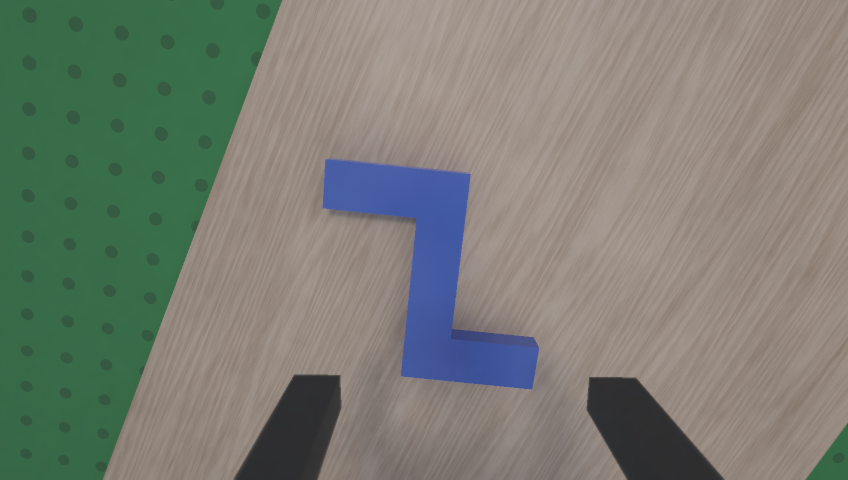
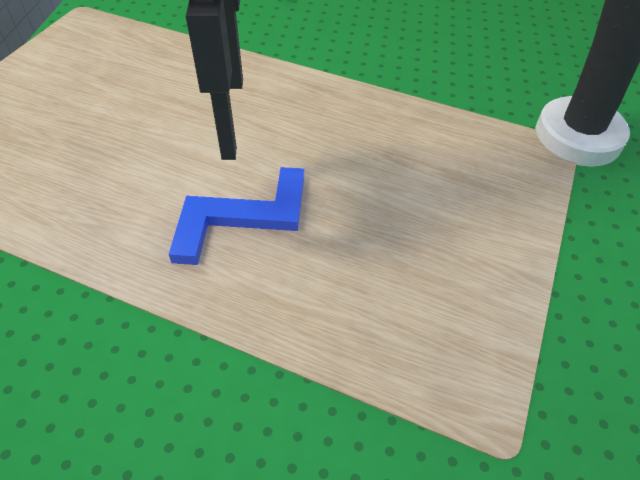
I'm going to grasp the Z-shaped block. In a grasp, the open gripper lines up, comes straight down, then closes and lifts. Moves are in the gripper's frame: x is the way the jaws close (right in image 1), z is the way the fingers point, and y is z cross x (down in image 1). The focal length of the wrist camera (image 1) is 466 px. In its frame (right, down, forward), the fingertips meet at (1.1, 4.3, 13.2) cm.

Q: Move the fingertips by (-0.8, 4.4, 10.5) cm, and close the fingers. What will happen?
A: A finger hits the Z-shaped block on the way in.

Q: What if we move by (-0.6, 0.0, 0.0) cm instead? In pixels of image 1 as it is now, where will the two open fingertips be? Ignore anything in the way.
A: (320, 390) and (567, 393)

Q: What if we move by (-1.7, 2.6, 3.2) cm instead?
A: (314, 410) and (506, 412)
